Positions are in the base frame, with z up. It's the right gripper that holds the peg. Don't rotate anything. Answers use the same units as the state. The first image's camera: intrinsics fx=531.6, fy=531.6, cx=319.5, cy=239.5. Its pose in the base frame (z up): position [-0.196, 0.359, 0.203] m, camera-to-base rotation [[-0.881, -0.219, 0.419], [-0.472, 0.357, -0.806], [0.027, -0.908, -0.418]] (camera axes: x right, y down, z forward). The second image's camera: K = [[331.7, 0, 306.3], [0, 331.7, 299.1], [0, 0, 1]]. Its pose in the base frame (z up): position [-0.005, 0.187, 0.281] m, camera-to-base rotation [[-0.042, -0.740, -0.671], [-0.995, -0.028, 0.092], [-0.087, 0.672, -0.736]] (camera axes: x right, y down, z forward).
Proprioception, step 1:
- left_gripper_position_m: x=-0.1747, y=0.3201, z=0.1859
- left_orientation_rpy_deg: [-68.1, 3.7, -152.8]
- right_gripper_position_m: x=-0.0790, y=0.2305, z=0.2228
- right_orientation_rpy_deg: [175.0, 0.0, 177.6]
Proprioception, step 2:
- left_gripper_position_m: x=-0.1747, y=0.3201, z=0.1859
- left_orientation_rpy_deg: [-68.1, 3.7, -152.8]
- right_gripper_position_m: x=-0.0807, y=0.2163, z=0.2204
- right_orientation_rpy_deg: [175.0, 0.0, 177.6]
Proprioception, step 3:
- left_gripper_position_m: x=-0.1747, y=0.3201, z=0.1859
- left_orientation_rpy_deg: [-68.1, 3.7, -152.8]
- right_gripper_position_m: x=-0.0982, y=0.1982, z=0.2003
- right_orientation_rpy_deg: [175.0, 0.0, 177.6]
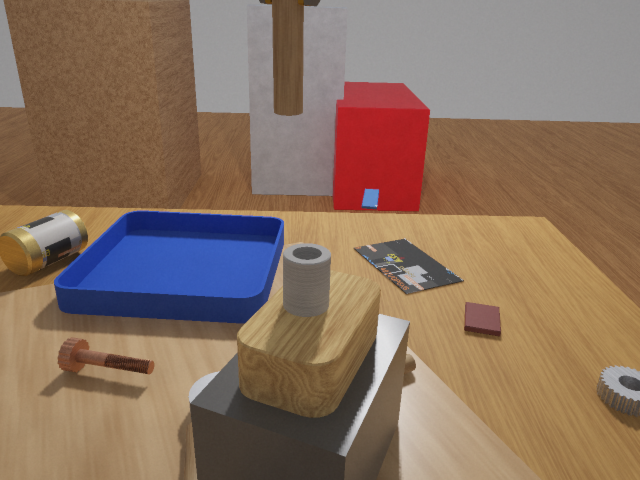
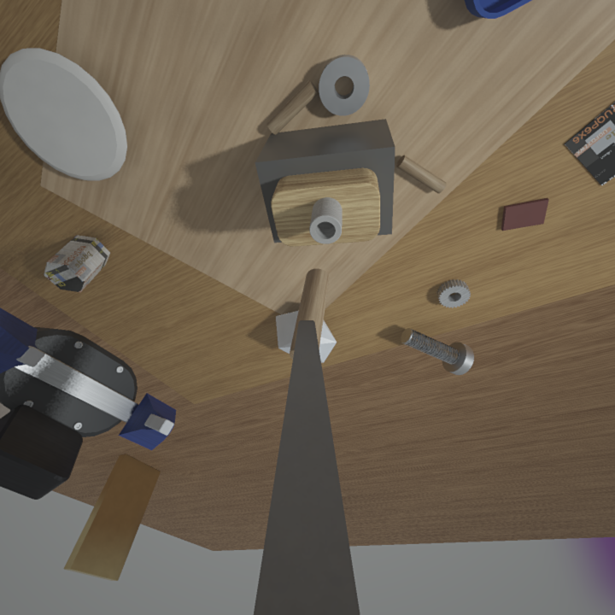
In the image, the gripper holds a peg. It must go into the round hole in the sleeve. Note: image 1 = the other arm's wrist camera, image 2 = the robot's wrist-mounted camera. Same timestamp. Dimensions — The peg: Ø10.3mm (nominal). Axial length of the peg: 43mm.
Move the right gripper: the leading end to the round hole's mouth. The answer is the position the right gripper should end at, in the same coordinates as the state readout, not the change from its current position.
x=-0.1063, y=0.1971, z=0.1461
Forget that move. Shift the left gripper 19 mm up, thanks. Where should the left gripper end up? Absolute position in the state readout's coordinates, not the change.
x=-0.1747, y=0.3201, z=0.2049
